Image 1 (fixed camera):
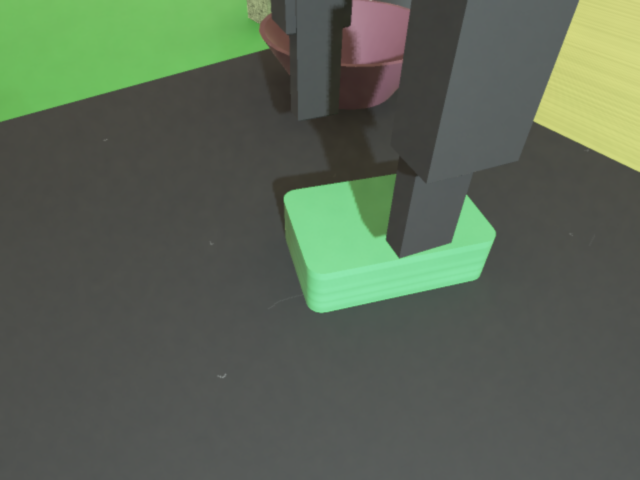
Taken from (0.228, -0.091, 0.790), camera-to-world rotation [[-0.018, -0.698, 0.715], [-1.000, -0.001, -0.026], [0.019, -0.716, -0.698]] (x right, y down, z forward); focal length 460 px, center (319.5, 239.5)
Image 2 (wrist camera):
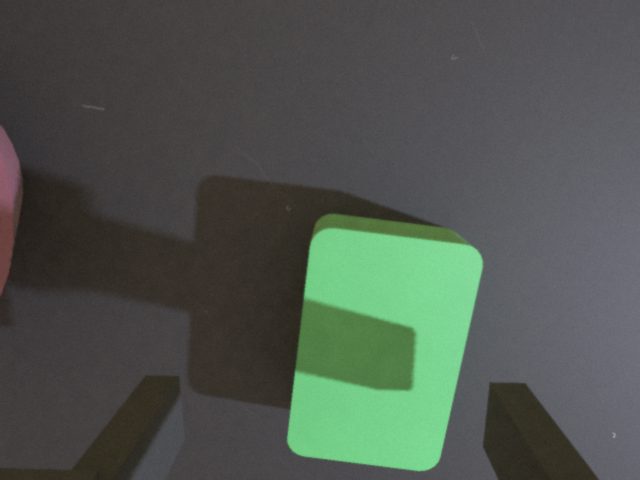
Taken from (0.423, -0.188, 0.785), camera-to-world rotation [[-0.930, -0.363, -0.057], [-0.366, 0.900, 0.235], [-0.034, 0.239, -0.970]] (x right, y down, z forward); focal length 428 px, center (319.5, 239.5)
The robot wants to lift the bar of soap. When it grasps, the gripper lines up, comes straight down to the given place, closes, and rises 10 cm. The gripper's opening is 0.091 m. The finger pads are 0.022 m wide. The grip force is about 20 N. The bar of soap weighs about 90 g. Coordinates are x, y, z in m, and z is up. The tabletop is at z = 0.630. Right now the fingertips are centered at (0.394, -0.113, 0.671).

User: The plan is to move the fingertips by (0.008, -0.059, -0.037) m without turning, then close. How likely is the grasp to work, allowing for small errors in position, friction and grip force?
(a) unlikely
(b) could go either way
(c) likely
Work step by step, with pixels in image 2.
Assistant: Open fingertips: (247, 200) and (505, 202)
Their height above the table: 0.004 m
Way in: clear.
The fingers overlap it by 0.021 m from their tips.
They only catch its edge, so the first finger pushes it aside.
Answer: a
